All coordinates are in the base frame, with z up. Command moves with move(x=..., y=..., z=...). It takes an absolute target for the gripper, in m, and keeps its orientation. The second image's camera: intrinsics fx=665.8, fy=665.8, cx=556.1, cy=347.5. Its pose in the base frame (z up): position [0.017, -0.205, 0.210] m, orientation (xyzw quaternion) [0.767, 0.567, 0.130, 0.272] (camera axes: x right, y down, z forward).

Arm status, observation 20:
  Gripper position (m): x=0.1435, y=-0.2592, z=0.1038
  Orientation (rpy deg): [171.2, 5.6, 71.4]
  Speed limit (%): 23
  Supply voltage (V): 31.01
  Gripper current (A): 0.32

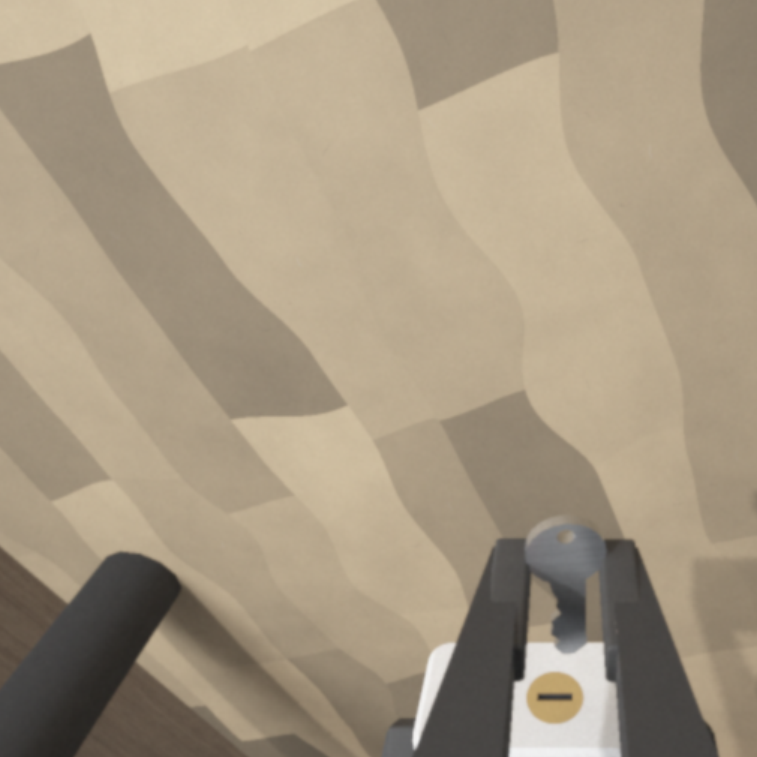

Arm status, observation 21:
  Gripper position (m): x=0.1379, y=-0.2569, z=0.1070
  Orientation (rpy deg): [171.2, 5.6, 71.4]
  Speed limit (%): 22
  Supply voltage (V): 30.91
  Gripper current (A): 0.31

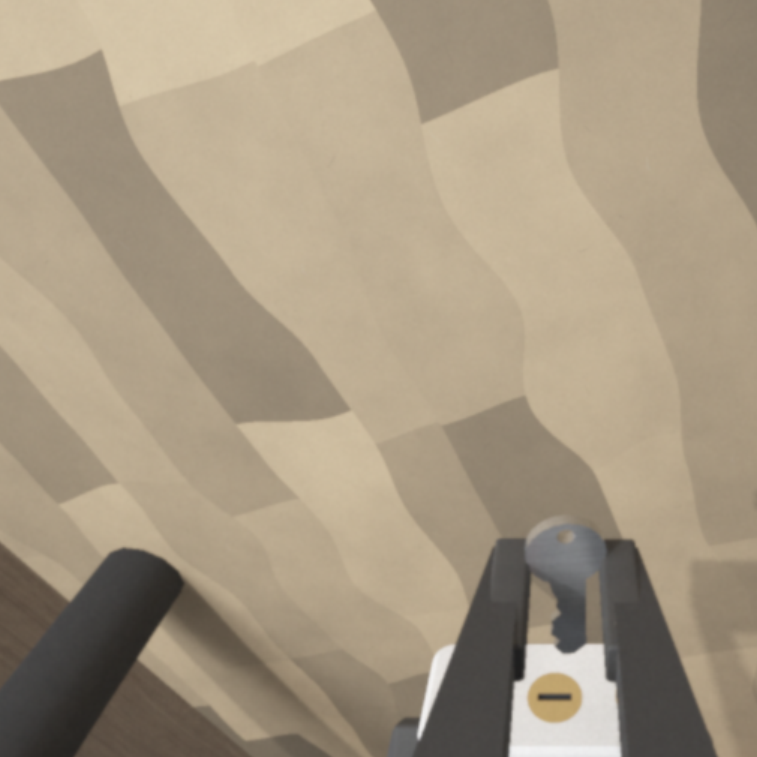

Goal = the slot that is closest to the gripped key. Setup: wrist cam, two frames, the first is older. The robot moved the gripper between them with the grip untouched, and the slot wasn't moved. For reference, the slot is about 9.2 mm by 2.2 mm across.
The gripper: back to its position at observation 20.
move(x=0.1435, y=-0.2592, z=0.1038)
